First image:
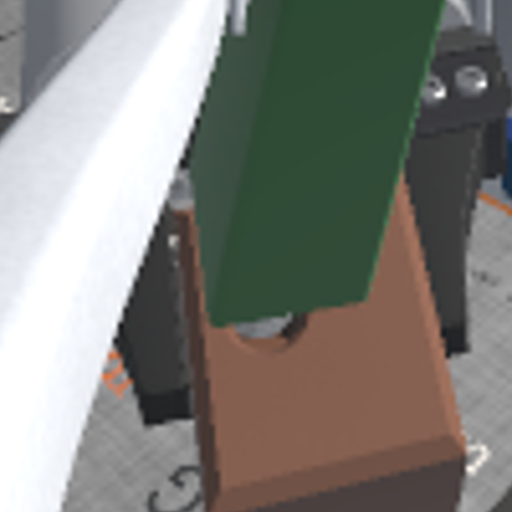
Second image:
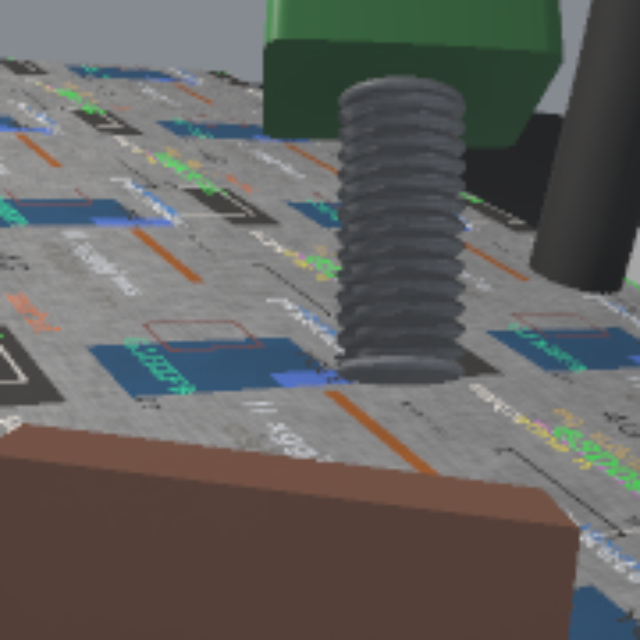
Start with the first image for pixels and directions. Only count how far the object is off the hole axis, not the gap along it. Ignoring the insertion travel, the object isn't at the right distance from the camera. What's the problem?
It's too close to the camera.

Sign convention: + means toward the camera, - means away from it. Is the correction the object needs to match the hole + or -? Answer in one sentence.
The correction is -.

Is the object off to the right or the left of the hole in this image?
The left

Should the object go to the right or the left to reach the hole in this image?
The right

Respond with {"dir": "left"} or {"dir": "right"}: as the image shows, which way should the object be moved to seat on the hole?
{"dir": "right"}

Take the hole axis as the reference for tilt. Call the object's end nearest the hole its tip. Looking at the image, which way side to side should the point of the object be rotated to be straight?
Right
